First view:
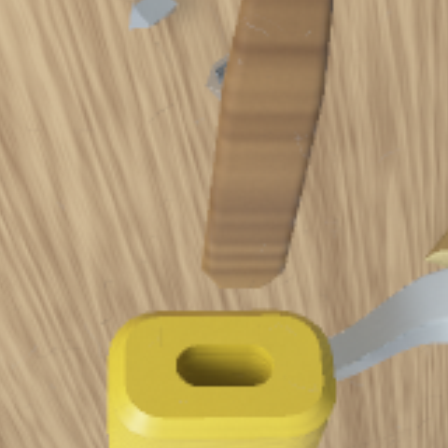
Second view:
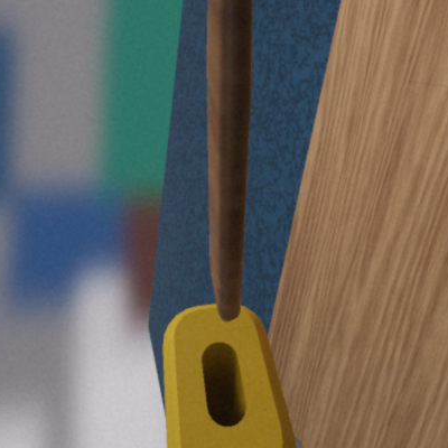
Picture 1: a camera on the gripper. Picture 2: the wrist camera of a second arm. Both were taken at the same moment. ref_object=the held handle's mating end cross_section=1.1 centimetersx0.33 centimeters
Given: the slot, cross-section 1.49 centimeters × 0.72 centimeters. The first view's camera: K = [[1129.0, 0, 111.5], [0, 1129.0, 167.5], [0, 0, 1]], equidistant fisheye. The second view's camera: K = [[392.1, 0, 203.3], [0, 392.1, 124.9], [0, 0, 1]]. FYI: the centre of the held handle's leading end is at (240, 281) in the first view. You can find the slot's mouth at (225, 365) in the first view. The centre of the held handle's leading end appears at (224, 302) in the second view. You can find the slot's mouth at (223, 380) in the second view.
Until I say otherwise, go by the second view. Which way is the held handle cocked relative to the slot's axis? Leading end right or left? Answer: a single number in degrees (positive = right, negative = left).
0
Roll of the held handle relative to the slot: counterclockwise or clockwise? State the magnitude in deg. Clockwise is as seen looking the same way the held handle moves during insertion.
0°
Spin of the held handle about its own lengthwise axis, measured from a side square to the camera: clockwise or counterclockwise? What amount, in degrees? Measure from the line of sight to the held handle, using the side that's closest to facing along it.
11° counterclockwise
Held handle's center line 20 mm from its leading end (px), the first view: (256, 193)
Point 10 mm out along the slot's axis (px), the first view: (231, 333)
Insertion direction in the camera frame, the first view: [0.00, 0.61, 0.79]
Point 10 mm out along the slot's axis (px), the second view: (223, 351)
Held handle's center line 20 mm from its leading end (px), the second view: (225, 208)
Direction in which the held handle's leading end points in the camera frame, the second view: [0.02, 0.85, 0.52]
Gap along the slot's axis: 24.2 mm
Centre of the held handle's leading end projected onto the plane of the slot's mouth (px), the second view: (223, 380)
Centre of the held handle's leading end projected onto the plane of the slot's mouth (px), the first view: (225, 365)
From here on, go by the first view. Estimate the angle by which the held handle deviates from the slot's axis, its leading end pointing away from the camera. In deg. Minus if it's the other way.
0
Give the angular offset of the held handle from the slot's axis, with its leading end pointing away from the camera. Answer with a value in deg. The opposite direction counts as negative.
0
